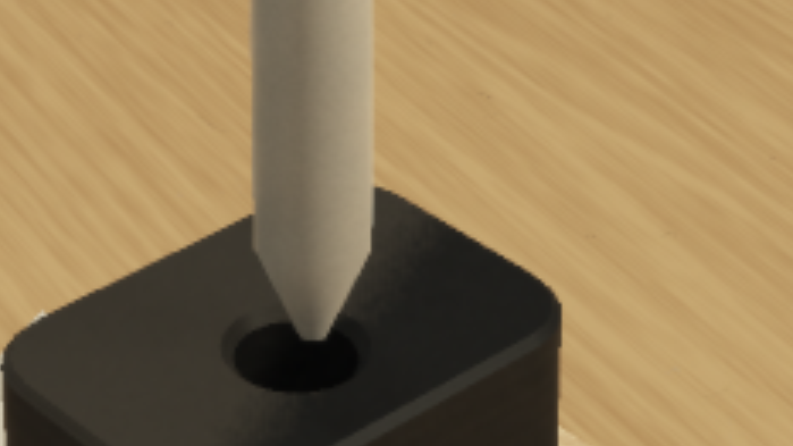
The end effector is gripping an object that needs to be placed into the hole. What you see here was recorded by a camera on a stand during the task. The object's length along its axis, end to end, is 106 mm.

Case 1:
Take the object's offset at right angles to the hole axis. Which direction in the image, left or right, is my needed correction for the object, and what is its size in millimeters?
Left, 2.1 mm

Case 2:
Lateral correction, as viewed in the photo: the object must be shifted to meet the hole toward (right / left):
Left
